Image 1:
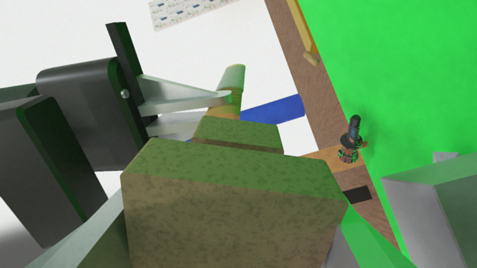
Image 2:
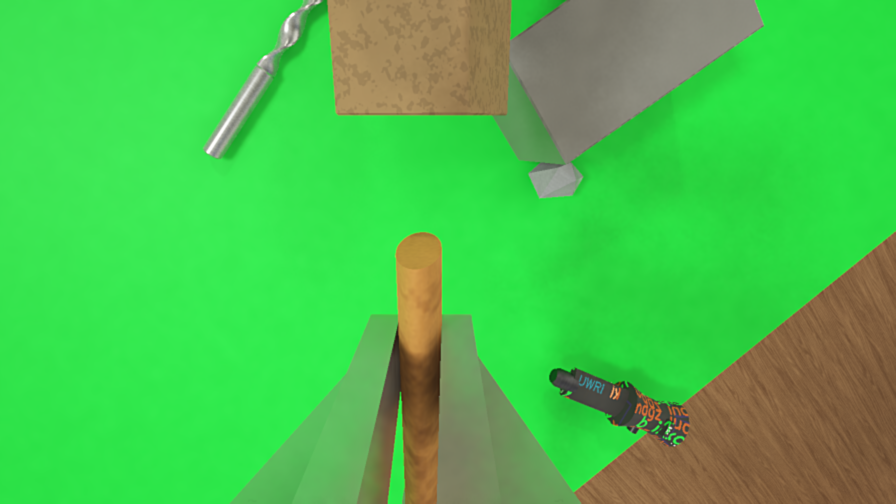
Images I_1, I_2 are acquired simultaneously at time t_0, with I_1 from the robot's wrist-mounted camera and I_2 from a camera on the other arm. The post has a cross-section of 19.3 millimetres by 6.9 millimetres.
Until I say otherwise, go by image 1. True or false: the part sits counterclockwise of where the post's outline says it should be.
False.

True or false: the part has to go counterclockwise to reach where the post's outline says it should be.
True.

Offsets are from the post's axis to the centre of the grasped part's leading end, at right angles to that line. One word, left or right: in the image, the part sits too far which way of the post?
right

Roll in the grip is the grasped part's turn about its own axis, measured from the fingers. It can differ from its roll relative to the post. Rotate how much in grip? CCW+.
+7.6°

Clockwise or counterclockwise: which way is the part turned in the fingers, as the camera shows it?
clockwise

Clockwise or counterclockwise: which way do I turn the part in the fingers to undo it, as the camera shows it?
counterclockwise
